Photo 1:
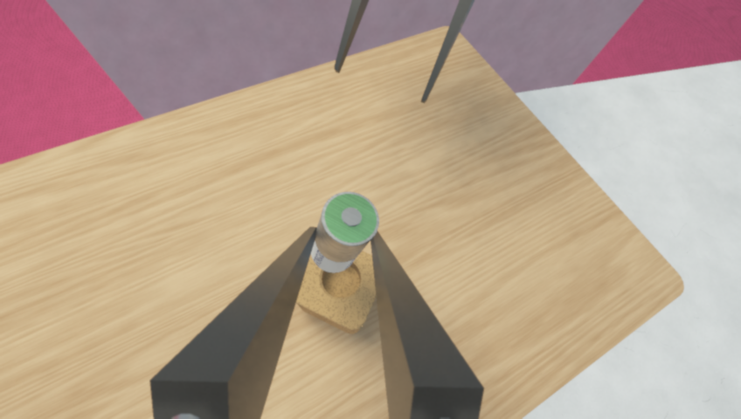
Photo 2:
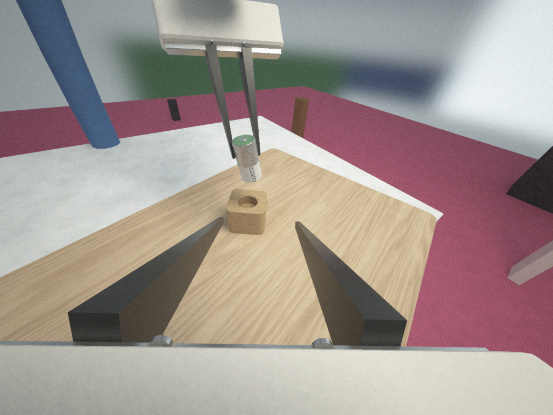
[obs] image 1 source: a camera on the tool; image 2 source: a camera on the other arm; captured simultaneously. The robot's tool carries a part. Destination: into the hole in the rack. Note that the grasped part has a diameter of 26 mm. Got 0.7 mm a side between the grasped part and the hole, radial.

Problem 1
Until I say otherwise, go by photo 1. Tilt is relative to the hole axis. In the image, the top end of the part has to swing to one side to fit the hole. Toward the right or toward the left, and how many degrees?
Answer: Toward the left, 10°
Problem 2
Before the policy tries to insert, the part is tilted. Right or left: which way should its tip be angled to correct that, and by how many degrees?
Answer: Right, 10 degrees
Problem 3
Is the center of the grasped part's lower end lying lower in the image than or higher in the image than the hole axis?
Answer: higher
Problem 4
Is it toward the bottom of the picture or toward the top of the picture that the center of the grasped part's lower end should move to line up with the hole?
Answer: down
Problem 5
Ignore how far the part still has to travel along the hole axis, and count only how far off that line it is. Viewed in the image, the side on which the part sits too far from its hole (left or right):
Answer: Left
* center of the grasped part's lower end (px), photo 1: (333, 250)
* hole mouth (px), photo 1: (341, 277)
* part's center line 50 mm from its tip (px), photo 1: (351, 217)
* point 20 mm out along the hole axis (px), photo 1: (341, 270)
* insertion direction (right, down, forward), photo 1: [-0.08, 0.42, 0.91]
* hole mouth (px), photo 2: (247, 201)
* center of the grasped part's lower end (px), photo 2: (251, 176)
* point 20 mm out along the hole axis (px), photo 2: (247, 190)
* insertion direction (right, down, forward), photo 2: [-0.07, 0.75, 0.66]
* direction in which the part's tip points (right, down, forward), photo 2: [0.10, 0.70, 0.71]
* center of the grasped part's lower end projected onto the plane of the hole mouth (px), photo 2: (252, 202)
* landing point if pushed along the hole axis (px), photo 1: (334, 269)
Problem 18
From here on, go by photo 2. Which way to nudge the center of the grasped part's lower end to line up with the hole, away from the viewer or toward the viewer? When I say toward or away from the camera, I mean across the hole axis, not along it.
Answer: away
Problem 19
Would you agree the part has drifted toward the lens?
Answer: Yes
